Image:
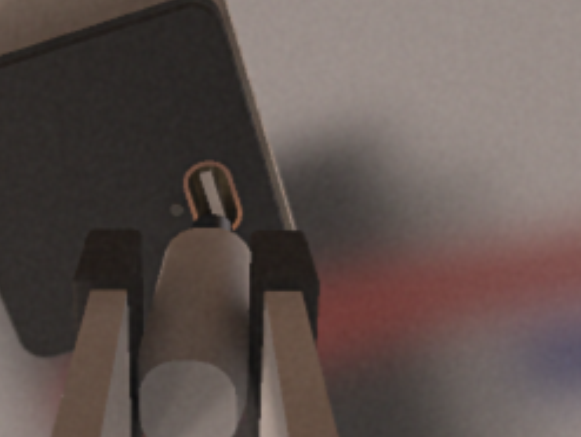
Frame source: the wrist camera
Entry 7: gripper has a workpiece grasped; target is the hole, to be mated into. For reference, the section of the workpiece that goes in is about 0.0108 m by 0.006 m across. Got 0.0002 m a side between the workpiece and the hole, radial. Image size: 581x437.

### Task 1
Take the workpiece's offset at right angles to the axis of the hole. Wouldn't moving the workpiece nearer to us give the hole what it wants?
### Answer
Yes
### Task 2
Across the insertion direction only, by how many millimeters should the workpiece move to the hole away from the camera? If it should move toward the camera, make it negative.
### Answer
-2.7 mm
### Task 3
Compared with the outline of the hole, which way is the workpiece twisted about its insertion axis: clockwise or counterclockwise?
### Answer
It's twisted clockwise.
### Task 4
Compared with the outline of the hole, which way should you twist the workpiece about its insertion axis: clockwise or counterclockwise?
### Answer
Twist it counterclockwise.
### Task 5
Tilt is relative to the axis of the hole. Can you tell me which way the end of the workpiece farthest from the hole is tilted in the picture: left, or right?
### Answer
Left
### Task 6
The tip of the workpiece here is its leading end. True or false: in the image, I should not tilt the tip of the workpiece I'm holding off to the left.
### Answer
False
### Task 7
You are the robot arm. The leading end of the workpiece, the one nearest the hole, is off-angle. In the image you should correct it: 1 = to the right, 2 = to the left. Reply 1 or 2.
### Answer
2
